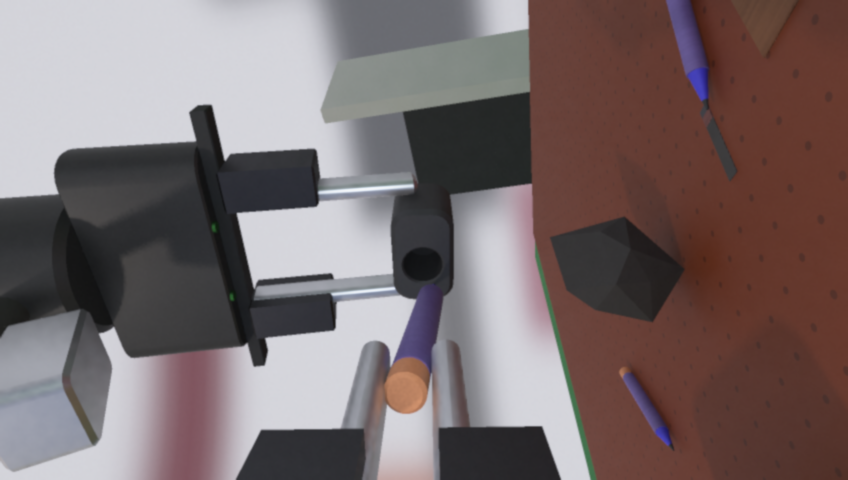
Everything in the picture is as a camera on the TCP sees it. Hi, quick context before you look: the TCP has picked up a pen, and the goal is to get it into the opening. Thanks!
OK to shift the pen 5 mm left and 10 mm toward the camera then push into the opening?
No. Swing the pen's back end 4° right and 20° away from the camera, pivoting on its leading end. Then make that move, and guide it straight in.
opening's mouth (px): [423, 265]
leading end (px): [434, 284]
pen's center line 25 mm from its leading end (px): [430, 300]
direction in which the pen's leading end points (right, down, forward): [0.08, -0.14, 0.99]

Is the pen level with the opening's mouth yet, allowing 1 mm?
yes
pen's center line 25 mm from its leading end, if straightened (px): [435, 320]
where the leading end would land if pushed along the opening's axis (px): [434, 284]
